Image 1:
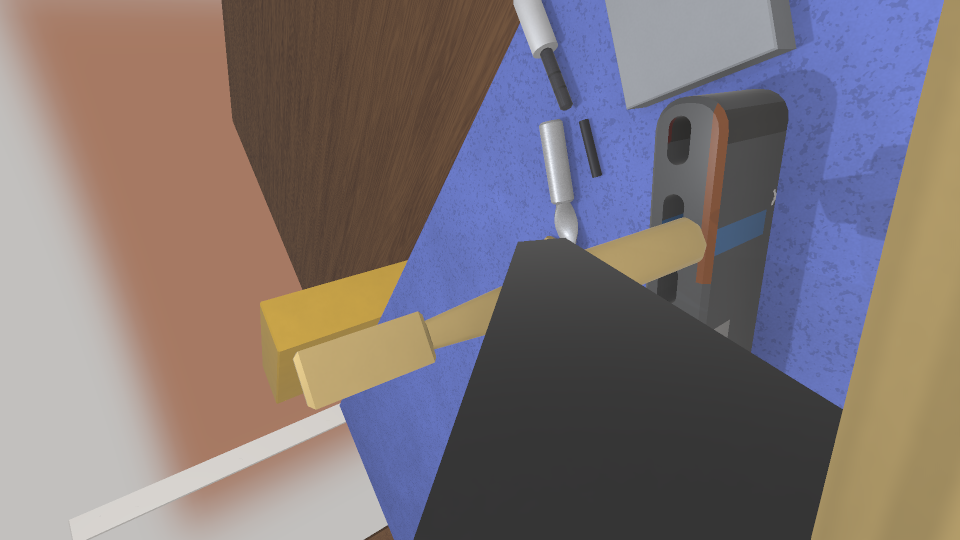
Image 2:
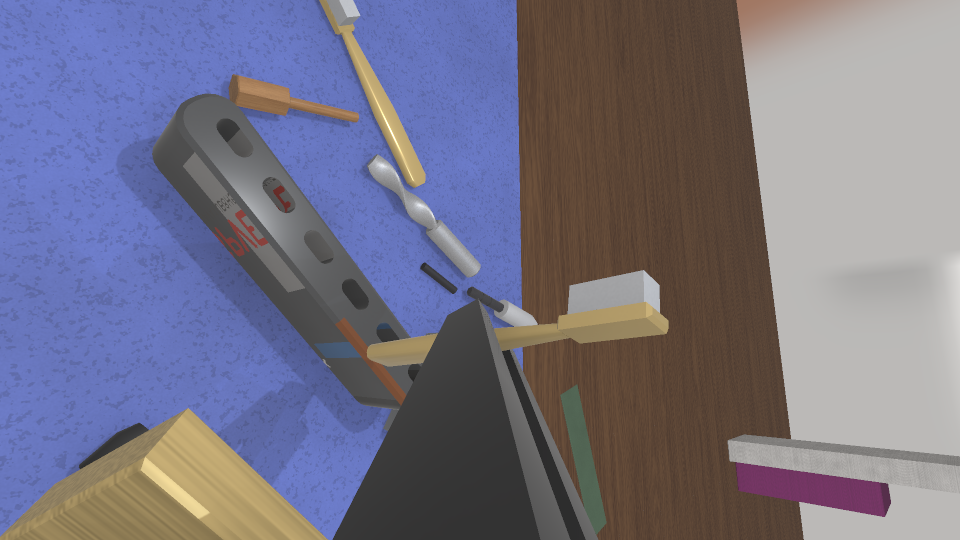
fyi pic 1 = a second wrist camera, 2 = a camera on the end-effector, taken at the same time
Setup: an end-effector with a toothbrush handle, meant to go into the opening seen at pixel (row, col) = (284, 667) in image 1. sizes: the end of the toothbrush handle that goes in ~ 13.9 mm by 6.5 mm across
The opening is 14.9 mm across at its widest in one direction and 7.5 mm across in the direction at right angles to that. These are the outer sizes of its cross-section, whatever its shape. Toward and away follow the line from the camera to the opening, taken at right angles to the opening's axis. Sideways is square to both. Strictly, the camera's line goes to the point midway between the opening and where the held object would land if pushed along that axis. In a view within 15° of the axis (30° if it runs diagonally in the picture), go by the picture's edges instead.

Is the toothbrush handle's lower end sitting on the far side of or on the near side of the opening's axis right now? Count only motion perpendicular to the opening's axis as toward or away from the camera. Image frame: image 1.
Near side

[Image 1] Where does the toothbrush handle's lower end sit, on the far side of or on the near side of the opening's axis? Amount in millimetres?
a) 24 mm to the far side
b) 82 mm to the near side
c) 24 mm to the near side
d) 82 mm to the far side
c

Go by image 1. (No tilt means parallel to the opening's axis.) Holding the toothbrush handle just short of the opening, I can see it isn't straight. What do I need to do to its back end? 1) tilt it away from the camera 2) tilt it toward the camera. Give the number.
2

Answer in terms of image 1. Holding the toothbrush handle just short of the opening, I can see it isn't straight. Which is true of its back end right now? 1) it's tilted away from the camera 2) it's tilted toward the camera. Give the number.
1

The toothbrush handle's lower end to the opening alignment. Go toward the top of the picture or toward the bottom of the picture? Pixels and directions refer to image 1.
Down

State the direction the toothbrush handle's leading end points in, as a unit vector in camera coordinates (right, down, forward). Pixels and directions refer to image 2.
[-0.73, 0.20, 0.65]

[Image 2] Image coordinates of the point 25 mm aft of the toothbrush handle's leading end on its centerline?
(415, 350)

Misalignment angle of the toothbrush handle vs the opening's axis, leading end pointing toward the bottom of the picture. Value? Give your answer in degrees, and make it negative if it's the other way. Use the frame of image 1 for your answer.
2

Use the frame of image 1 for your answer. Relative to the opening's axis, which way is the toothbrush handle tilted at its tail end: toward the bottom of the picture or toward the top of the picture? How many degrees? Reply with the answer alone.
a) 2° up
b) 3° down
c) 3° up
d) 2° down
a

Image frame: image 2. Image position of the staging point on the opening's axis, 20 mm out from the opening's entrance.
(382, 289)

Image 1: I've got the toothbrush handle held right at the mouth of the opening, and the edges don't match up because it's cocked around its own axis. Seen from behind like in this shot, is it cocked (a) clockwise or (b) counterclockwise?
b

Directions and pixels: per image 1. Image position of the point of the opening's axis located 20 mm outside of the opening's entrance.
(630, 301)

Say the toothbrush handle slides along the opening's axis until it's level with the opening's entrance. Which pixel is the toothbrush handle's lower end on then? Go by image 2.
(364, 356)

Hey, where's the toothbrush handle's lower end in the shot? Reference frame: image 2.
(375, 356)

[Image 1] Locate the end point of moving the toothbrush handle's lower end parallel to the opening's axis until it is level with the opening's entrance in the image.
(712, 231)

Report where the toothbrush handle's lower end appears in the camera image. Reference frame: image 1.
(697, 237)

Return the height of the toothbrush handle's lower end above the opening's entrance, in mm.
8

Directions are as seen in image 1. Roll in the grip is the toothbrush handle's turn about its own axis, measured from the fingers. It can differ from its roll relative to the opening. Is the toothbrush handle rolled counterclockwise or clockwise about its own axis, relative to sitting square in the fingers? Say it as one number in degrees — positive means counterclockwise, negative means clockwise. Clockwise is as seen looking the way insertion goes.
28

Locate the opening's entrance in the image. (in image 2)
(355, 294)
